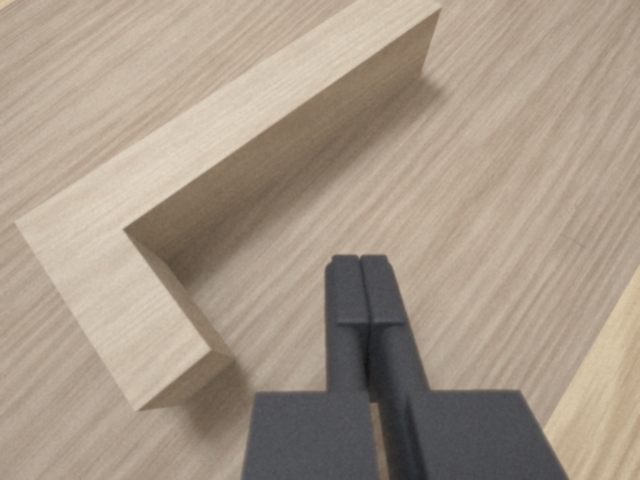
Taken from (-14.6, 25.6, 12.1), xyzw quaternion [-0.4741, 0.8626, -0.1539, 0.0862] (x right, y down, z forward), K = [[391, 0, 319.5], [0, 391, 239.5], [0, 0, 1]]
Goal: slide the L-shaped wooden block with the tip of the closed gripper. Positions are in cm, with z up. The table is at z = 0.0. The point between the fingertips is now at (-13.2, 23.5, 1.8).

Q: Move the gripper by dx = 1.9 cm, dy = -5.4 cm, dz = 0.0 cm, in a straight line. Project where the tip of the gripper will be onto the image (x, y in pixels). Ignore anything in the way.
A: (466, 148)

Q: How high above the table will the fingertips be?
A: 1.8 cm

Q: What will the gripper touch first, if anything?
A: Nothing
